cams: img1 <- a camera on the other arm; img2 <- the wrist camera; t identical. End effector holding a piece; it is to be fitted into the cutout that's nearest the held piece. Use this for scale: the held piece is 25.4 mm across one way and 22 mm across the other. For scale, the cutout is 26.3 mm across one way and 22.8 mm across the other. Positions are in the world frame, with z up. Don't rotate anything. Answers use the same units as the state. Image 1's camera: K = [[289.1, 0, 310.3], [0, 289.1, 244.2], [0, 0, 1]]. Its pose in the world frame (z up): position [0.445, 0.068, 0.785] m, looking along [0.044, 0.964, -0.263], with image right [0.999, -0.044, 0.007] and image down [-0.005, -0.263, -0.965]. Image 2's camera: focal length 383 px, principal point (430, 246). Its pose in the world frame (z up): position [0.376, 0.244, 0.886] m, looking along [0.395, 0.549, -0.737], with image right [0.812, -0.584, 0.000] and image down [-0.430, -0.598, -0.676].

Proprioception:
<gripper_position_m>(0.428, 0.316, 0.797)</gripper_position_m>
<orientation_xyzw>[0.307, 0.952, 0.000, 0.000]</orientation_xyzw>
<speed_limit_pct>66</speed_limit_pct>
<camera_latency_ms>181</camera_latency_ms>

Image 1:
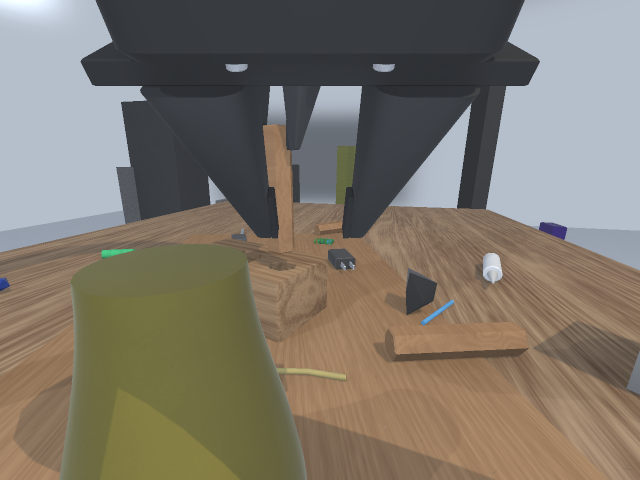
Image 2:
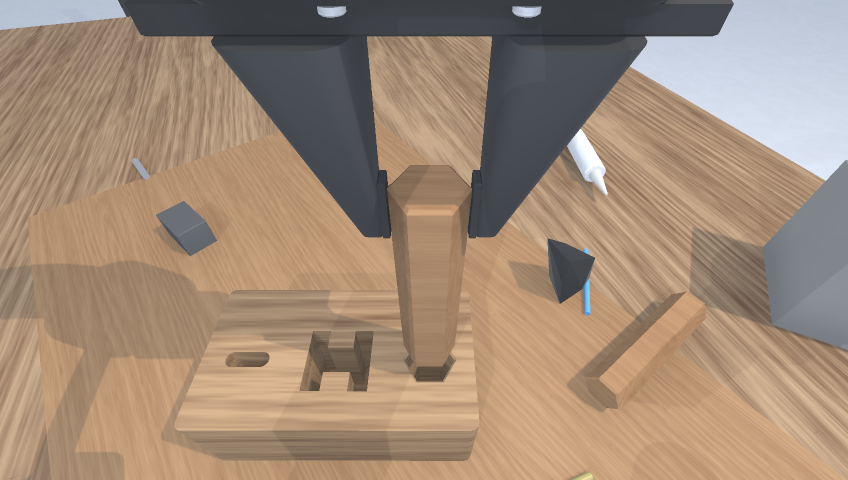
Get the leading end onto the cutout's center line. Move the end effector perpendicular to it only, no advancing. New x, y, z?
(0.428, 0.316, 0.797)

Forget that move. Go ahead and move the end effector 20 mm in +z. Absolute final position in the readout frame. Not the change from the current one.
(0.428, 0.316, 0.817)
